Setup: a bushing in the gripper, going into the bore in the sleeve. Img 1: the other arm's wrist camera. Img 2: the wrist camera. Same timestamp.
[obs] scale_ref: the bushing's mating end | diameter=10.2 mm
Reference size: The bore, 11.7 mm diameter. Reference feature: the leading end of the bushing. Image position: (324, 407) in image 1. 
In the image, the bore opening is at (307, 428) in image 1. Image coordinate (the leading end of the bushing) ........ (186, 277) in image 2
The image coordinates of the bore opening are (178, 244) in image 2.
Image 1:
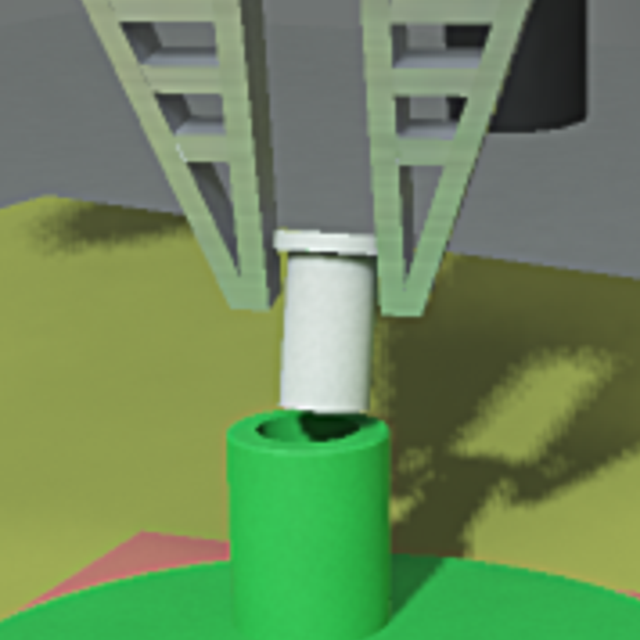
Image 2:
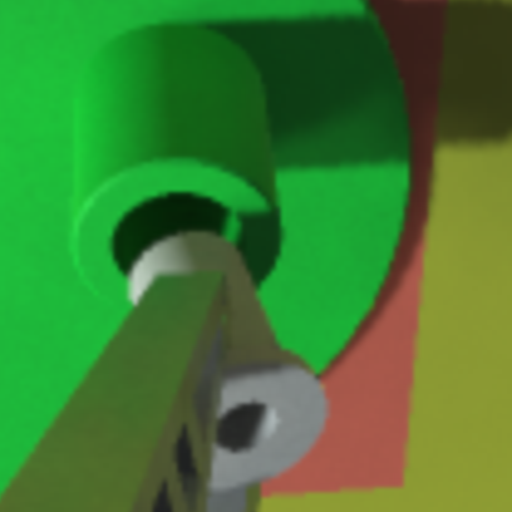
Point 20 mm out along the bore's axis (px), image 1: (304, 253)
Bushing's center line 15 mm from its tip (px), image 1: (332, 274)
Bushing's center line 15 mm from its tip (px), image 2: (230, 390)
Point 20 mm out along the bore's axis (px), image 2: (187, 401)
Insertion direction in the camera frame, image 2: [-0.19, -0.57, 0.80]
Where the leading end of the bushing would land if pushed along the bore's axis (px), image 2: (185, 260)
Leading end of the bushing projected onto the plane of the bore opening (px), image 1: (324, 428)
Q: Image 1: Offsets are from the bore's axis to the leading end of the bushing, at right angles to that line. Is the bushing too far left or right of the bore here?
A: right
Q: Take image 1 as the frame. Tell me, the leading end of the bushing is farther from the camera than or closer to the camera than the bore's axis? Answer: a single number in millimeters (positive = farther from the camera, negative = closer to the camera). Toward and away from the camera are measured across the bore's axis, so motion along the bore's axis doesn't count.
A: -0.2
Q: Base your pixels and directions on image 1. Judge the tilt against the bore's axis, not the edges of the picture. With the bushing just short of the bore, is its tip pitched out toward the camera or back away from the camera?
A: Out toward the camera
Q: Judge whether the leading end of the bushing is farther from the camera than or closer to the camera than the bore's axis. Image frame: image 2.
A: Farther
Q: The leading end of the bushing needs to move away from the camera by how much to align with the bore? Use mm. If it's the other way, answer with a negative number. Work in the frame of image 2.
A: -1.9
